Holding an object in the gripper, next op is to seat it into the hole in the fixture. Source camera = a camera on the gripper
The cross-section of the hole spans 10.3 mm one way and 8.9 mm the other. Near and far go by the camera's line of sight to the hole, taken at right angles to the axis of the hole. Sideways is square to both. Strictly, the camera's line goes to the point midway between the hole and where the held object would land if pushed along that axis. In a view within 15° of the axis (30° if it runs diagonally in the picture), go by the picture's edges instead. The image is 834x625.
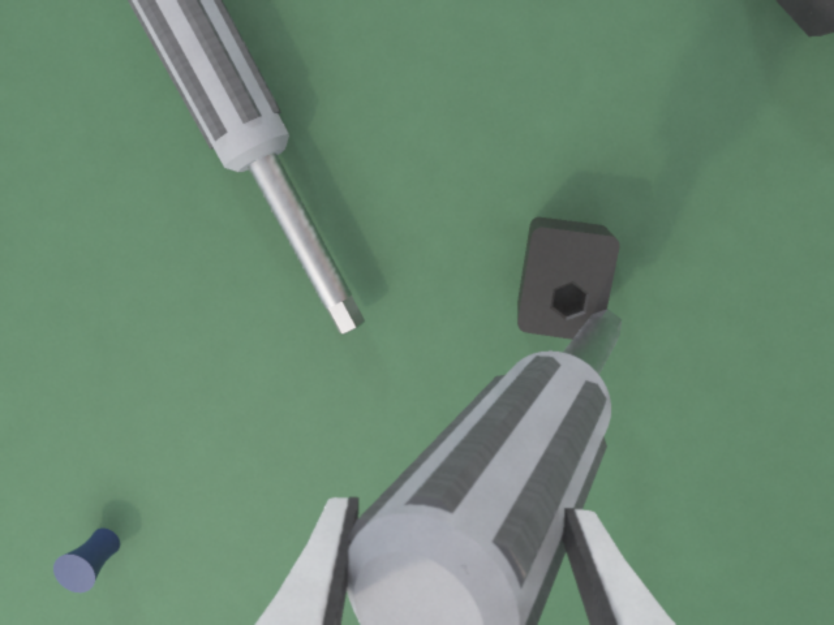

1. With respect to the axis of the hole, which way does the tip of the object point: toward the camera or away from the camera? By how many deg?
8 degrees away

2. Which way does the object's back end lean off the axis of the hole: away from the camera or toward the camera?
Toward

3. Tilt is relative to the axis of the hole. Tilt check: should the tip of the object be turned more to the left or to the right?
left

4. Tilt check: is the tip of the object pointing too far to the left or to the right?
right

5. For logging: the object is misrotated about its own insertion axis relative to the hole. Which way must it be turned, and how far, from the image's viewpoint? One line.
clockwise 4 degrees

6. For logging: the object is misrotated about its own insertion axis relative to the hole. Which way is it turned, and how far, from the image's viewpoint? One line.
counterclockwise 4 degrees

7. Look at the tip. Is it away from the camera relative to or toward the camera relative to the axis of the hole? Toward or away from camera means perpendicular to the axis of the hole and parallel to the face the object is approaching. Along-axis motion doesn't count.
Away

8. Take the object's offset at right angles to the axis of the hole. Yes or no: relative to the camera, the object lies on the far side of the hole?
Yes

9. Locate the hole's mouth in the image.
(569, 301)

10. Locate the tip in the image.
(605, 324)

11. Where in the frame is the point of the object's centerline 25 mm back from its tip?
(589, 349)

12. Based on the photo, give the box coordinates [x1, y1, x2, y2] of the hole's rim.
[553, 284, 586, 317]

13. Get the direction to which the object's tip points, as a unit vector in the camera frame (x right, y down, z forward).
[0.42, -0.24, 0.88]

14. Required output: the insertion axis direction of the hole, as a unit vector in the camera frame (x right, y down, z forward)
[0.14, -0.27, 0.95]

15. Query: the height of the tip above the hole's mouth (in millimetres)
2.9

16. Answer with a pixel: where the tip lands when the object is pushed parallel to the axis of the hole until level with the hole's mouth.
(604, 322)
